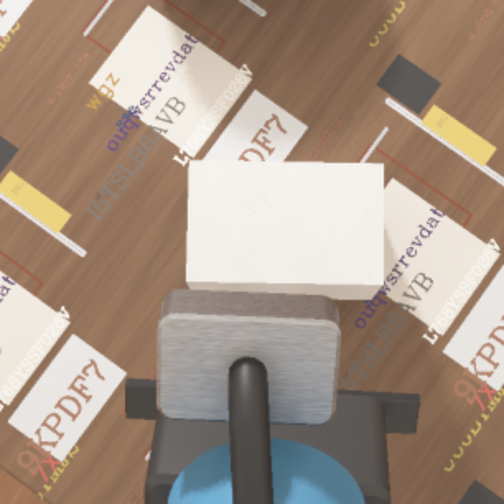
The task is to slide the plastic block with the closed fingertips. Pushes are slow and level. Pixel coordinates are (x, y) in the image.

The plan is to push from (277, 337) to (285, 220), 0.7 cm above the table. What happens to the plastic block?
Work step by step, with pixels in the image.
In the image, it goes mostly up.
The center of mass is at (284, 233). Projected to the push's height, it's at (283, 241).
The push's line passes through the center of mass.
Pushing up, through the center of mass, slides it with almost no turn.
Answer: It slides along with almost no turn.
